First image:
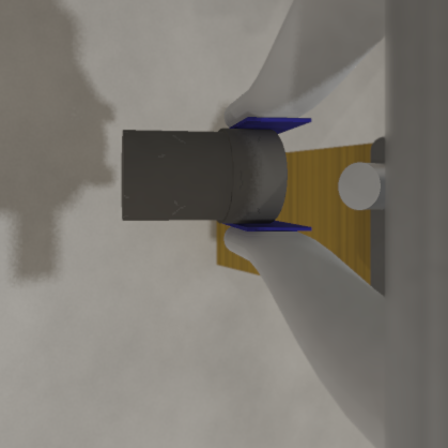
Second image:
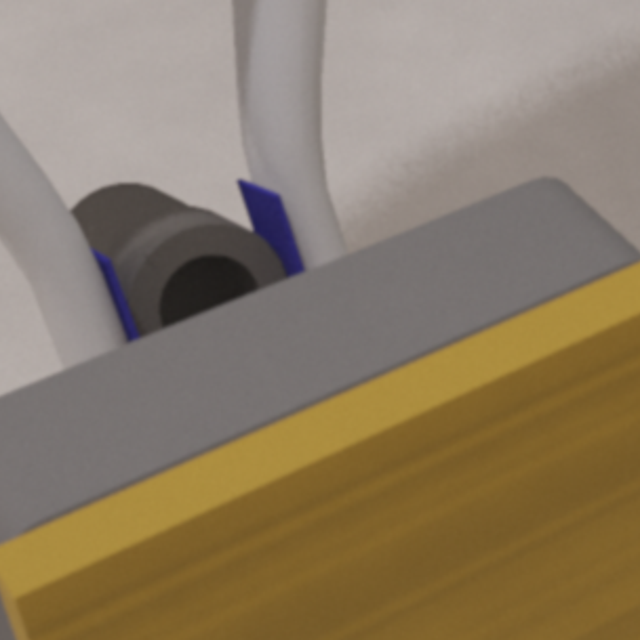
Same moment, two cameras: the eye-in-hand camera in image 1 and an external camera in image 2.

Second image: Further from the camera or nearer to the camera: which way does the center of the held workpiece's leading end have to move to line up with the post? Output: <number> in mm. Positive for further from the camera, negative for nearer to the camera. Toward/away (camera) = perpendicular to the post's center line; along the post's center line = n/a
0.3
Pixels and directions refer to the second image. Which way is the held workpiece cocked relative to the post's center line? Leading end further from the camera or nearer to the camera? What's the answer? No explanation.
Nearer
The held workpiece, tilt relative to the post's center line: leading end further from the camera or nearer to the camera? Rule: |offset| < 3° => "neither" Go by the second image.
Nearer
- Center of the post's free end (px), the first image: [358, 186]
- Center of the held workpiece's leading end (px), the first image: [268, 176]
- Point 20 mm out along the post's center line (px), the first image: [300, 185]
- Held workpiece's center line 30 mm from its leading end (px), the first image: [126, 175]
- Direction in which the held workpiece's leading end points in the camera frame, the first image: [0.99, 0.00, 0.12]
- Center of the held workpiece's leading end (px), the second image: [210, 305]
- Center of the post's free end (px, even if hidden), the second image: [322, 472]
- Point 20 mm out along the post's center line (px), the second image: [237, 367]
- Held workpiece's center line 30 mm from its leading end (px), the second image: [128, 253]
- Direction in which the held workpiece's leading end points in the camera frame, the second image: [0.57, 0.25, -0.79]
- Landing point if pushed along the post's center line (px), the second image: [337, 458]
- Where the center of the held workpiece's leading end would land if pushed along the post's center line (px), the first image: [361, 178]
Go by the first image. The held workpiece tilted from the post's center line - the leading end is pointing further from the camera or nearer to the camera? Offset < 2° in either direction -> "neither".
Nearer
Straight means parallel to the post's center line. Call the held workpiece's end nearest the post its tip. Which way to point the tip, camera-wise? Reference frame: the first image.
Away from the camera.
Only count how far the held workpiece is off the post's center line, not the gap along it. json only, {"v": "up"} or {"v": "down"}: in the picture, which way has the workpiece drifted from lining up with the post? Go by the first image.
{"v": "up"}
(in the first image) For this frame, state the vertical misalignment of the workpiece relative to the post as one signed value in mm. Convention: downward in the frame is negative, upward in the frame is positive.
+1.9 mm
